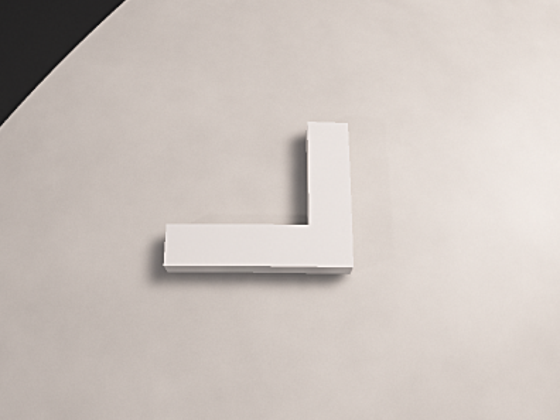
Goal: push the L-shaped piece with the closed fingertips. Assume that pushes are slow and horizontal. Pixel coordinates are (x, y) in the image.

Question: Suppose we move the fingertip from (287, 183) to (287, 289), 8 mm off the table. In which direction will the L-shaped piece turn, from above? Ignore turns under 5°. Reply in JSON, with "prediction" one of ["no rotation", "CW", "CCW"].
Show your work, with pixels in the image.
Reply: In the image, it goes mostly down.
The center of mass is at (286, 219).
The push's line passes through the center of mass.
Pushing down, through the center of mass, slides it with almost no turn.
Answer: {"prediction": "no rotation"}
